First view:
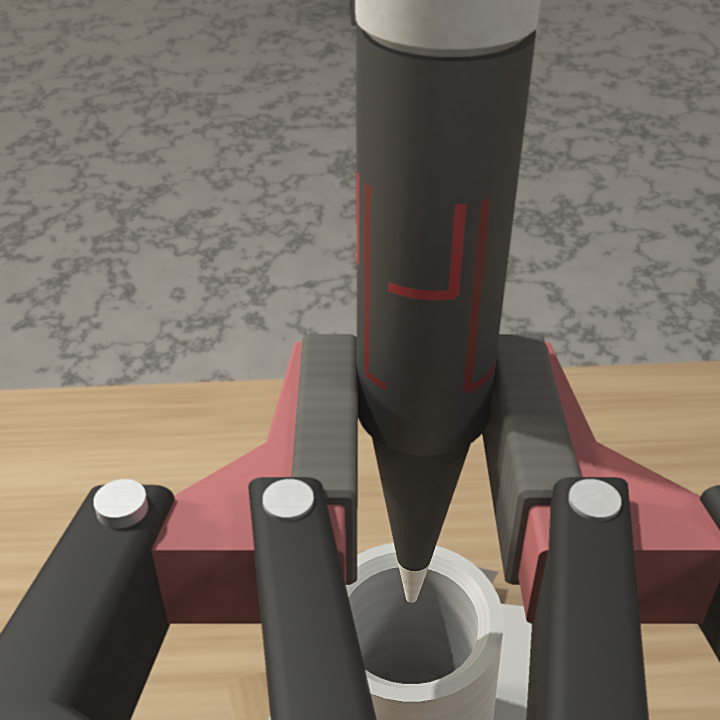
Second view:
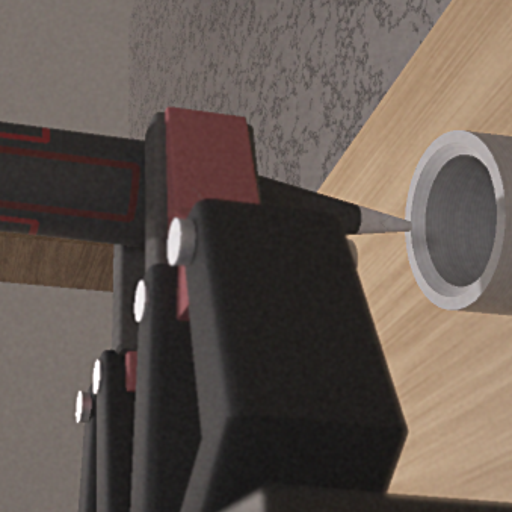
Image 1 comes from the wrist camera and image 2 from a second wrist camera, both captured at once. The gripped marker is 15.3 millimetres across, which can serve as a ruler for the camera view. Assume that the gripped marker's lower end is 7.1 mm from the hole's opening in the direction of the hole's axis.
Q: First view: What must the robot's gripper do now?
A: Move the gripped marker 2.2 mm farther from the camera. Then slide it straight in.
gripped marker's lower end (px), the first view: [411, 598]
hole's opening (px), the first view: [409, 615]
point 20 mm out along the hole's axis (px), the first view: [409, 525]
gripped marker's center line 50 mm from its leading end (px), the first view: [428, 307]
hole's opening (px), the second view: [449, 218]
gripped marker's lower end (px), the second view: [409, 226]
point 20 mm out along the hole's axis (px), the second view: [325, 205]
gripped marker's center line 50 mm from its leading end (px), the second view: [84, 186]
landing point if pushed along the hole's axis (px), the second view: [453, 230]
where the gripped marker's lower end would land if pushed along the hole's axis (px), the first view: [411, 628]
